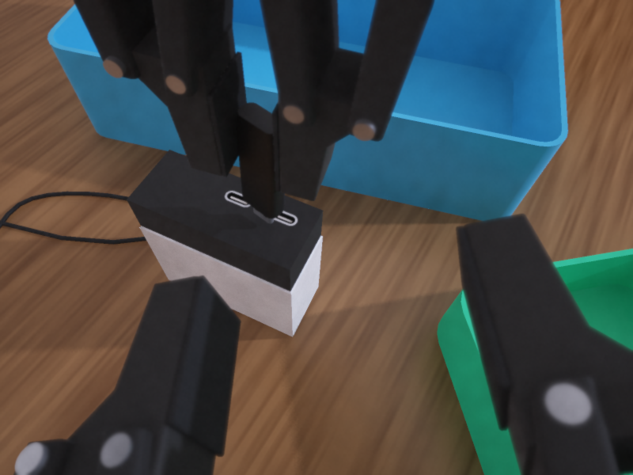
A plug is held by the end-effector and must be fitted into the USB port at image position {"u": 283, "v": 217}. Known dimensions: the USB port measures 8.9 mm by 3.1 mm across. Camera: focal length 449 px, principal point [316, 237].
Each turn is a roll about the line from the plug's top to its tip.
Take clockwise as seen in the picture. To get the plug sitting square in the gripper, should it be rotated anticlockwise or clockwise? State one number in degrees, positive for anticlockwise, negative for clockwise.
22
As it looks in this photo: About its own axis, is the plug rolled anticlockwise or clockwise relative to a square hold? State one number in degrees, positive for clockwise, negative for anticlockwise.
22
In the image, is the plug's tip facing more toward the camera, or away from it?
away
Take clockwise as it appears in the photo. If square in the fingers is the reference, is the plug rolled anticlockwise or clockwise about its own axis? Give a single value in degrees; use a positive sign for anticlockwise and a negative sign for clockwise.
-22
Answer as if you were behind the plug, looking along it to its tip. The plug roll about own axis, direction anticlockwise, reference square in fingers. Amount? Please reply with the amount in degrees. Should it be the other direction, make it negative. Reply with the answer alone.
-22
